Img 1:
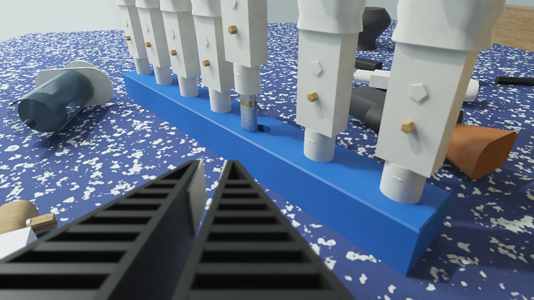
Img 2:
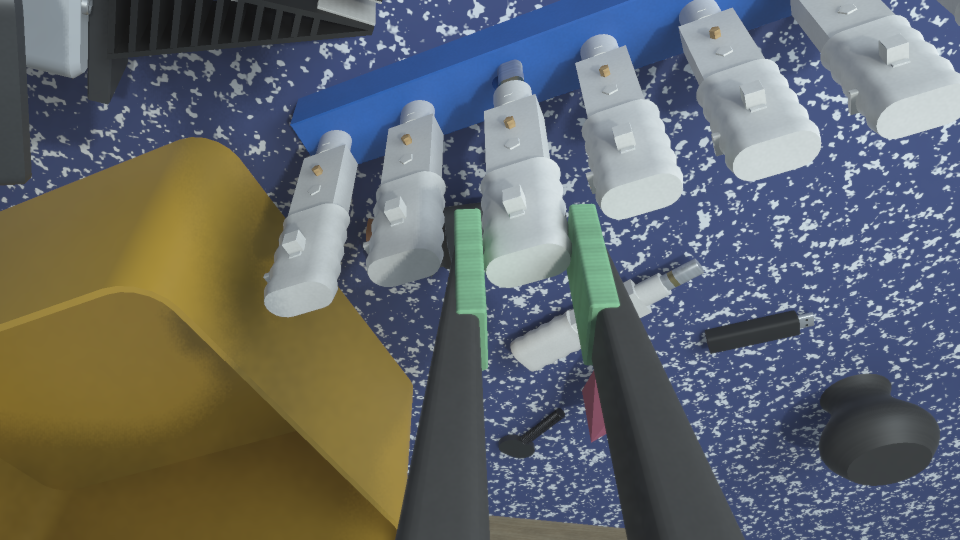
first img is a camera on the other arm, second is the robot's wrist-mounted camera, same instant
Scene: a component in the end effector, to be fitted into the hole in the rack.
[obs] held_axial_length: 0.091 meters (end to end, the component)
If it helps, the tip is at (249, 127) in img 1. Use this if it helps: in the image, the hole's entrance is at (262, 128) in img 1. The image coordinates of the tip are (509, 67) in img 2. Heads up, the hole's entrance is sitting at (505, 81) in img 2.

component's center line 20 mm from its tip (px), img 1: (247, 81)
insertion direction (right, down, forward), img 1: [0.02, 0.86, 0.50]
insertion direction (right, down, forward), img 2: [-0.01, -0.68, 0.73]
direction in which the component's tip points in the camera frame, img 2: [-0.01, -0.68, 0.73]
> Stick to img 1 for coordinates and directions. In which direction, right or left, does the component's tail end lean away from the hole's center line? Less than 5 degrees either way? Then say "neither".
neither
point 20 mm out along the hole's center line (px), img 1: (261, 82)
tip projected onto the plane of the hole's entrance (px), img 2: (509, 66)
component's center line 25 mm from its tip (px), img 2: (513, 109)
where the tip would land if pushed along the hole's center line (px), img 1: (249, 129)
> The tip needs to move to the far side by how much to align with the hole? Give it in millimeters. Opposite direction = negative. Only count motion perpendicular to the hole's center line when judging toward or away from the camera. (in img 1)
0.5
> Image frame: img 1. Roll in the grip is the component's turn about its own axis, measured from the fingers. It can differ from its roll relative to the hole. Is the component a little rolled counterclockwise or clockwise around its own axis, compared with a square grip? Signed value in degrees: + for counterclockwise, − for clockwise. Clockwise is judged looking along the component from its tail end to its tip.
19
